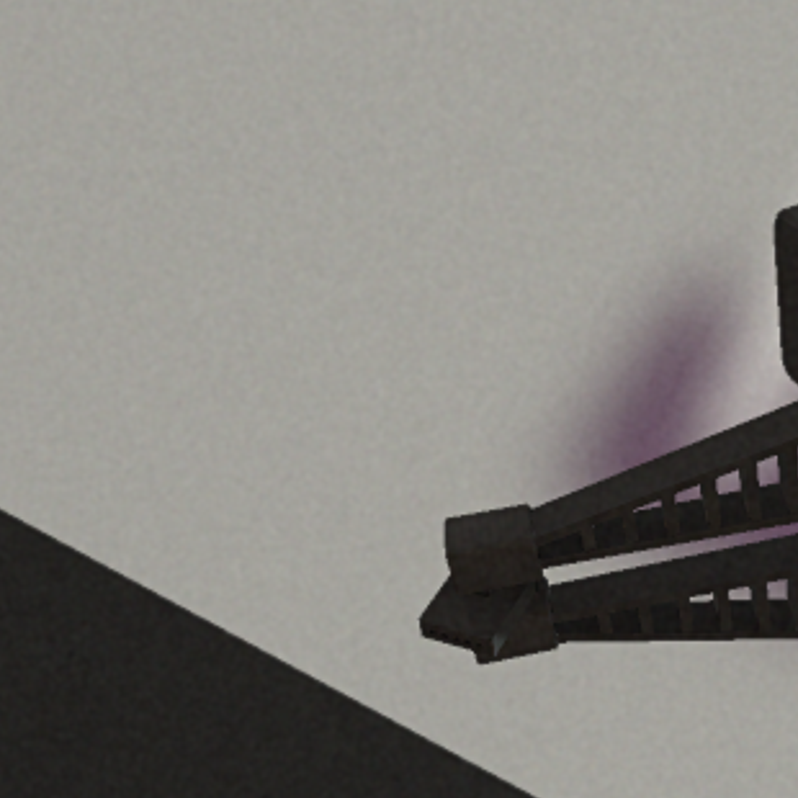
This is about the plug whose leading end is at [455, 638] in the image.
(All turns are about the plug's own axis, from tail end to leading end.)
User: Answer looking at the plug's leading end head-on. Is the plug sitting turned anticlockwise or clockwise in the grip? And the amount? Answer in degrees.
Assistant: 8° clockwise
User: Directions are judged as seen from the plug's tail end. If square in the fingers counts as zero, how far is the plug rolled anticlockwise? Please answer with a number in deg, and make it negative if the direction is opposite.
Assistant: 8
